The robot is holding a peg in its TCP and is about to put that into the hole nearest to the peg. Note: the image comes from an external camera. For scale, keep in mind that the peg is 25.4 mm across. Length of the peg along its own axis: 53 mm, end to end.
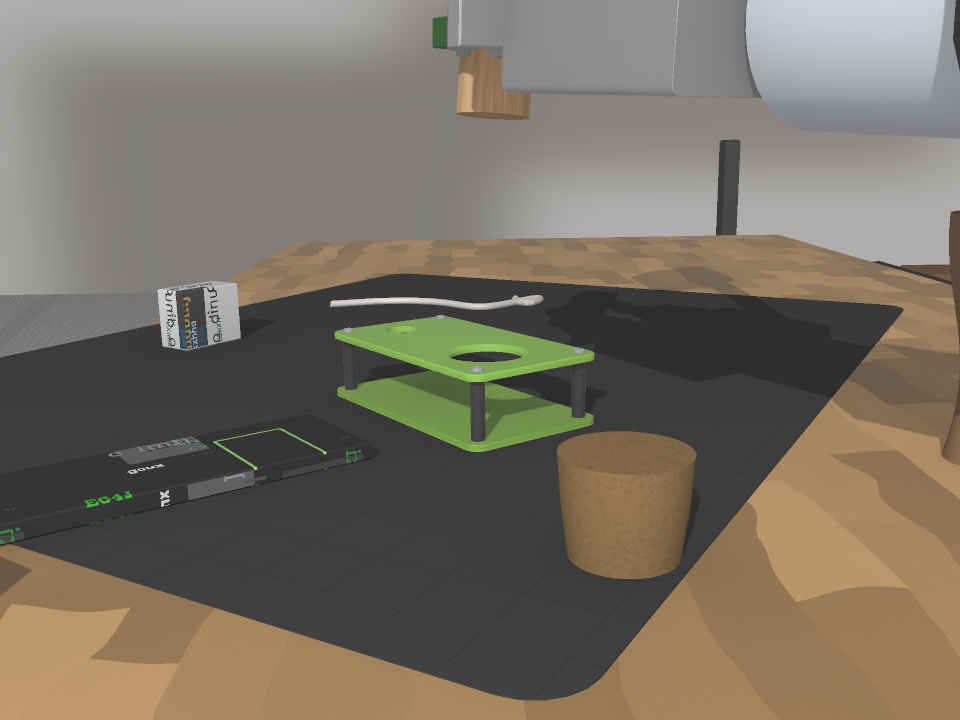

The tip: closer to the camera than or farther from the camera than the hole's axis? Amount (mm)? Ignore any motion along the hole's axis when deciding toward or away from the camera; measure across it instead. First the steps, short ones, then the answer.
Tip at (492,116), hole at (486,352)
Gap along the axis ≈ 83.3 mm
Pushed straight in, it lands at (495,350)
Its miss has a component of 1.5 px farther from the camera
Scale that way ≈ 0.59 px/mm
Offset = 1.5 / 0.59 = 2.5 mm
So: farther, 2.5 mm
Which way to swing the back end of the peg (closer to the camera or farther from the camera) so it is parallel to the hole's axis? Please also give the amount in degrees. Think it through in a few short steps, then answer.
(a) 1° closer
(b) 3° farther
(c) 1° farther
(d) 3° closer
If it were straight, the peg would be seen about 92° from end-on
It's seen about 95° from end-on
Its back end leans 95 - 92 = 3° farther from the camera, so its tip points closer to the camera
So: d
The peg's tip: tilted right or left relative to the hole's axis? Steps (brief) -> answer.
Tip at (492,116)
10 mm back along its center line: (494,86)
If it were straight, that would be at (492,86)
The difference has a component of 2.3 px right
At about 2.9 px/mm, that's 2.3 / 2.9 = 0.8 mm
Its back end leans asin(0.8 / 10) = 5° that way, so its tip points left
So: left
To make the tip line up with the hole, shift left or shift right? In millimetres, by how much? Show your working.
Tip at (492,116), hole at (486,352)
Gap along the axis ≈ 83.3 mm
Pushed straight in, it lands at (495,350)
Its miss has a component of 9.1 px right
Scale that way ≈ 2.74 px/mm
Offset = 9.1 / 2.74 = 3.3 mm
So: left, 3.3 mm
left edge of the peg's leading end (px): (456,113)
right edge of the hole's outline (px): (522,352)
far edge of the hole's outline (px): (486,345)
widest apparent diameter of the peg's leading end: 73 px
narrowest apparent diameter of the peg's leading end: 6 px
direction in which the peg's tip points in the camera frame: [-0.07, 0.98, 0.17]
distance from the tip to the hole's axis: 4.2 mm
